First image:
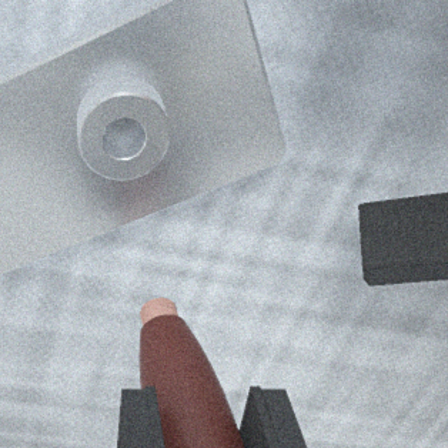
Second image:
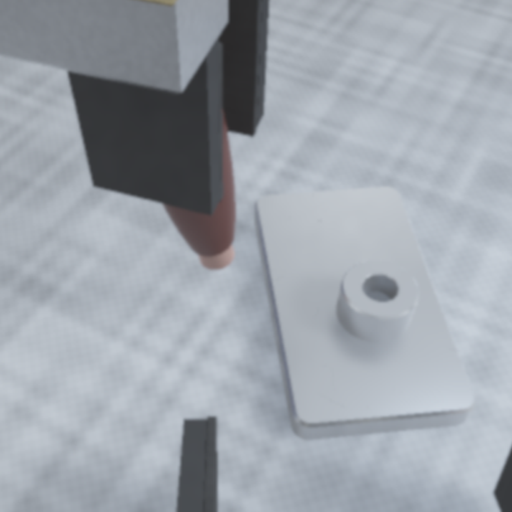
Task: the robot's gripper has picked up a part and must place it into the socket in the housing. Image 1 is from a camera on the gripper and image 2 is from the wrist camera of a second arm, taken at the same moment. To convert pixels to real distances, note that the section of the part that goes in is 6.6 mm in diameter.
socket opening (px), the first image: [124, 139]
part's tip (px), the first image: [157, 309]
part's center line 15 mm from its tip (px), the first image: [175, 374]
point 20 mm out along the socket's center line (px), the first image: [135, 200]
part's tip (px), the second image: [217, 257]
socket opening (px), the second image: [380, 287]
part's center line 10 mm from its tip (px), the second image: [206, 219]
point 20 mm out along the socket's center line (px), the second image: [403, 208]
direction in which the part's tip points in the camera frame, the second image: [0.17, 0.51, 0.85]
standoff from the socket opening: 5 mm
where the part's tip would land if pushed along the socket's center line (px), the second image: [217, 276]
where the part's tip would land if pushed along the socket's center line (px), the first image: [154, 292]

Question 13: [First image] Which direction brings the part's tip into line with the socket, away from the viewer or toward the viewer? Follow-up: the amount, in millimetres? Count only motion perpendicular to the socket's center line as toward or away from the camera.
31 mm toward

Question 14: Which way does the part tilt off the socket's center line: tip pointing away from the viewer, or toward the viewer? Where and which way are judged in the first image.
toward

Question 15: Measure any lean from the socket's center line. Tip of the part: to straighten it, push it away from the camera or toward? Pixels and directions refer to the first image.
Away

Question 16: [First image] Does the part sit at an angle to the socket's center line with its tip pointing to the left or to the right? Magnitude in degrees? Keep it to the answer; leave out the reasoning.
4 degrees left

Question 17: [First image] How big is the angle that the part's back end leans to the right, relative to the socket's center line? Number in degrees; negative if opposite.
4

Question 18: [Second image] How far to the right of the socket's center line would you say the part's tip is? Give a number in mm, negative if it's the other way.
-31

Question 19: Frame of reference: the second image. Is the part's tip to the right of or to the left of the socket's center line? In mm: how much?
31 mm left
